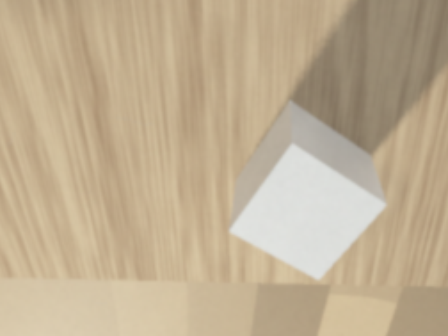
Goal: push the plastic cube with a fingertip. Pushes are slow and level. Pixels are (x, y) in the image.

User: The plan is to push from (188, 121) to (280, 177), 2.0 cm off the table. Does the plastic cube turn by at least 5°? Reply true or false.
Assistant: false
